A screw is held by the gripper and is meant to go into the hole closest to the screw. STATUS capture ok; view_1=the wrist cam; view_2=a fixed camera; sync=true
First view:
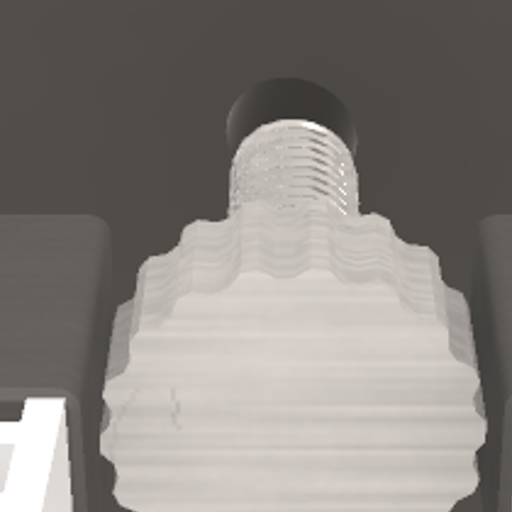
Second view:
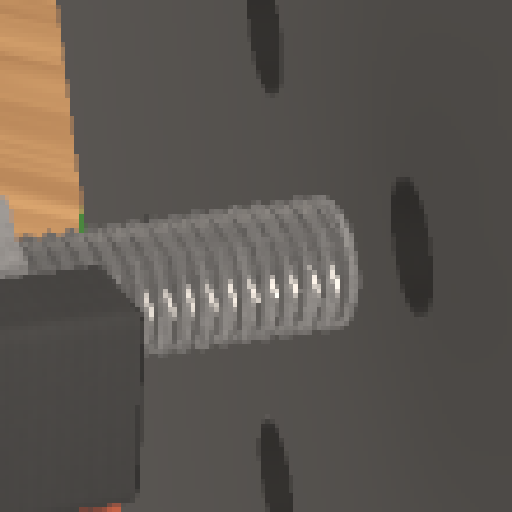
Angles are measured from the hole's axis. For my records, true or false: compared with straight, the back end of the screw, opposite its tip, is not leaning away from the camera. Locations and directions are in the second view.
True
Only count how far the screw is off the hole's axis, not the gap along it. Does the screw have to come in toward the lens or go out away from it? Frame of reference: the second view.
out
